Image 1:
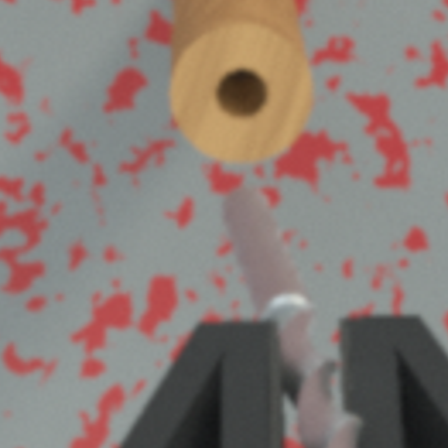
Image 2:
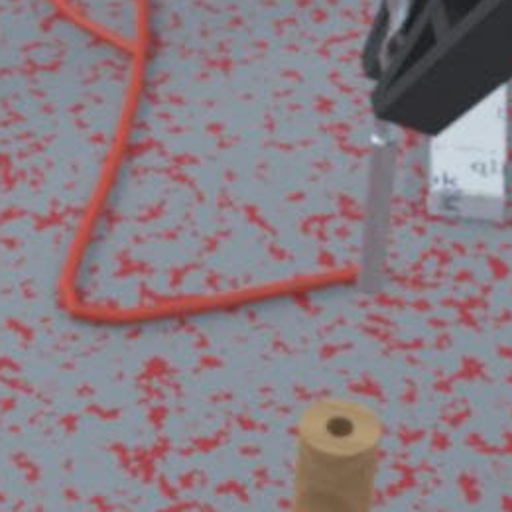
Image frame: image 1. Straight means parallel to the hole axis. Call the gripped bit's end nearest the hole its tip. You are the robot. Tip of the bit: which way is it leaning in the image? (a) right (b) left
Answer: b

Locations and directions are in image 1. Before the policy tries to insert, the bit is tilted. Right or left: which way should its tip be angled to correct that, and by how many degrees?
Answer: Right, 5 degrees

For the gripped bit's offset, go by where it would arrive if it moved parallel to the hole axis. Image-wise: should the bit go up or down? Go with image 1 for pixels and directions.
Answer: Up

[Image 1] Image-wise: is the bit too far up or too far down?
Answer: Too far down

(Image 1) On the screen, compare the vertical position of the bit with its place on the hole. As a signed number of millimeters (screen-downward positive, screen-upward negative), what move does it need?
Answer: -2.2 mm
